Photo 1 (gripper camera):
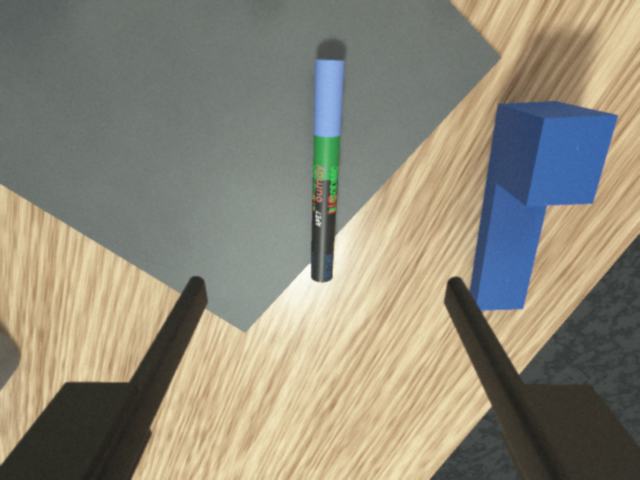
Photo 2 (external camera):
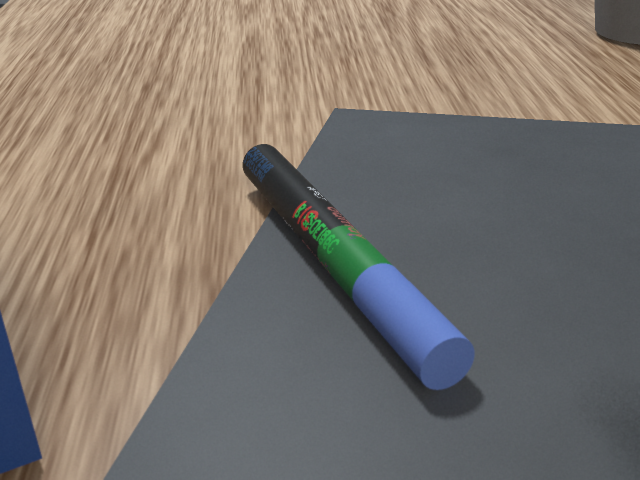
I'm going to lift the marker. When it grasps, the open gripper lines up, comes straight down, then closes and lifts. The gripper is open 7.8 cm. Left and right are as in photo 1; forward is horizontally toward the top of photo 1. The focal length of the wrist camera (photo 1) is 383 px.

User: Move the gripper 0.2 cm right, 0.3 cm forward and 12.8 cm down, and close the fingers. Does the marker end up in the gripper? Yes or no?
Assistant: Yes

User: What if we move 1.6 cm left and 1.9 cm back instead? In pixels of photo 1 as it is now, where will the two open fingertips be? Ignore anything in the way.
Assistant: [168, 334] and [389, 334]

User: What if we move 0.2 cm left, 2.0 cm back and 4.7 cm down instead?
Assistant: [237, 268] and [405, 268]

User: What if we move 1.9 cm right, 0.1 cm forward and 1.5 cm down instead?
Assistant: [269, 266] and [484, 266]

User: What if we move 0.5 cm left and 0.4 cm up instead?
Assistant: [188, 295] and [430, 296]

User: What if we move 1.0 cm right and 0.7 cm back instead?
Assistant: [239, 307] and [470, 308]

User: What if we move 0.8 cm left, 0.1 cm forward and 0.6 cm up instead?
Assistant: [177, 297] and [424, 297]

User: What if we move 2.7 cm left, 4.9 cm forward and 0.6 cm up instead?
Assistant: [75, 146] and [373, 145]
